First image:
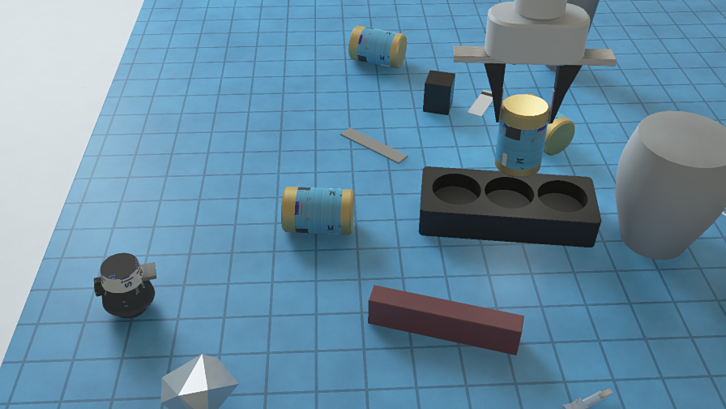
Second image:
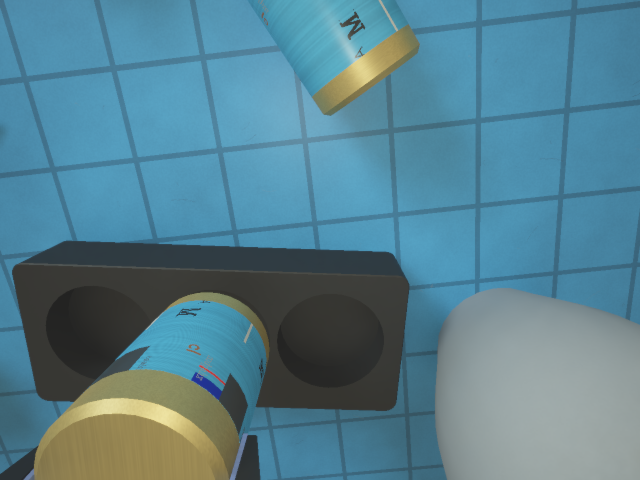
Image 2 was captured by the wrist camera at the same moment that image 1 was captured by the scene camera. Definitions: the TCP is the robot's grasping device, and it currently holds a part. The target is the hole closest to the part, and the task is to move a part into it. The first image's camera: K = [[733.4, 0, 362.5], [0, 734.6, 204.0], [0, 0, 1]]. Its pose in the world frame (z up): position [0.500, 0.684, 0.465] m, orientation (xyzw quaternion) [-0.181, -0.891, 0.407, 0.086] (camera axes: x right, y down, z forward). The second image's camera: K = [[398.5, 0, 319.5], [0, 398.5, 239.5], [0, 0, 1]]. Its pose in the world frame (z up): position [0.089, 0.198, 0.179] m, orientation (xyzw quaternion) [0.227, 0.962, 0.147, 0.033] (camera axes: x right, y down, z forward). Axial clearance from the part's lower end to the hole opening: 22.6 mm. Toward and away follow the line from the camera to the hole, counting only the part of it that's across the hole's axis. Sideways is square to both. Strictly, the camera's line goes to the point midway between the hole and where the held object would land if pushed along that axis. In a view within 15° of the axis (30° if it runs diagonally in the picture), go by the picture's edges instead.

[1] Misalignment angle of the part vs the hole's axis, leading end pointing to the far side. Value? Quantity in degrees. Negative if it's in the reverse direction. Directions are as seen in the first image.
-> -4
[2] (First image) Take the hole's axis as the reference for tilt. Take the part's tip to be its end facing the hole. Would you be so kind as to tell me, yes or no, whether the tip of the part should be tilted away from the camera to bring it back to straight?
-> Yes
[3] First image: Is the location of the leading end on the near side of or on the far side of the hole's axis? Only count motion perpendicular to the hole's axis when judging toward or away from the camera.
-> Far side
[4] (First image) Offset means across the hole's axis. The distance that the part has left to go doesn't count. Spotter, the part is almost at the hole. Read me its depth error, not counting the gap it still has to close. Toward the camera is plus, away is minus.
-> -12 mm
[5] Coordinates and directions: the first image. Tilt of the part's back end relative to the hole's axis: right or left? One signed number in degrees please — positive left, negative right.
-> 2
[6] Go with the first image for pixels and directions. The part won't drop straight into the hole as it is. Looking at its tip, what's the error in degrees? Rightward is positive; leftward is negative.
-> +2°
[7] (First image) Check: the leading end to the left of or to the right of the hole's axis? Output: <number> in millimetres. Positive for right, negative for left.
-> 3
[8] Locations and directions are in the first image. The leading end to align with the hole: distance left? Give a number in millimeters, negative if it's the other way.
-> 3
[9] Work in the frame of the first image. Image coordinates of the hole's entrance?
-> (509, 192)
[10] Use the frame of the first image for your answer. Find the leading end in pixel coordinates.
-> (517, 165)
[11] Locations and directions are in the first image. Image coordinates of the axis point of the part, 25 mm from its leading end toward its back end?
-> (520, 142)
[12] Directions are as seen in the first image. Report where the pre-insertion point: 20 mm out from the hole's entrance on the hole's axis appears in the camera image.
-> (512, 175)
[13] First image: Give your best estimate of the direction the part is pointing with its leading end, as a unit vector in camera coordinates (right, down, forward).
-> [0.01, 0.80, 0.60]
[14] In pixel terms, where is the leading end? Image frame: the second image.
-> (212, 344)
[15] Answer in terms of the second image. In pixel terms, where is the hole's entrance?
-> (216, 339)
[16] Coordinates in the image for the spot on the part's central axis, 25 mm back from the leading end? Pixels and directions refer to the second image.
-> (189, 385)
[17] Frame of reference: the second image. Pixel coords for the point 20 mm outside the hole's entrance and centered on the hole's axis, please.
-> (203, 367)
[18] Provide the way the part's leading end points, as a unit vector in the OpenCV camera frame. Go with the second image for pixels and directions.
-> [0.02, -0.23, 0.97]
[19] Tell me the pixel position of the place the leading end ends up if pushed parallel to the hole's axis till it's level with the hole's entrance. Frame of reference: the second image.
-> (226, 314)
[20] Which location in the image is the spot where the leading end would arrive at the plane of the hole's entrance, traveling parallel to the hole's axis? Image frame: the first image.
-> (513, 184)
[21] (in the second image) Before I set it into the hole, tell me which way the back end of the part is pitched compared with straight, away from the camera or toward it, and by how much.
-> Toward the camera by 3°
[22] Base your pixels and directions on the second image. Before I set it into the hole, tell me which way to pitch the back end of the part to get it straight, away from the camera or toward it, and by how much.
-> Away from the camera by 3°
